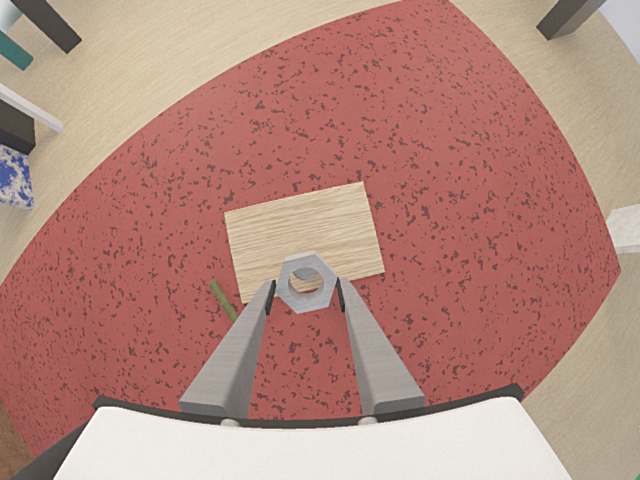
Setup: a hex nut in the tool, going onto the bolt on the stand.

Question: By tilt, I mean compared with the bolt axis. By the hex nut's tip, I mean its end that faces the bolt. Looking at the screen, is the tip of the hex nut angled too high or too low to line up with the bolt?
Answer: Too high
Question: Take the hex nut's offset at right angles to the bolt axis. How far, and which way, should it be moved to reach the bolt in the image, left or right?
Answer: 1.0 mm left
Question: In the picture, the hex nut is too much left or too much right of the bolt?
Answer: Too much right
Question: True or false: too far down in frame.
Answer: True
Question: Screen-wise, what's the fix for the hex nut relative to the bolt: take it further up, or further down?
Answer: Take it further up on the screen.
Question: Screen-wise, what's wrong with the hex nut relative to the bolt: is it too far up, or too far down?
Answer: It's too far down on the screen.
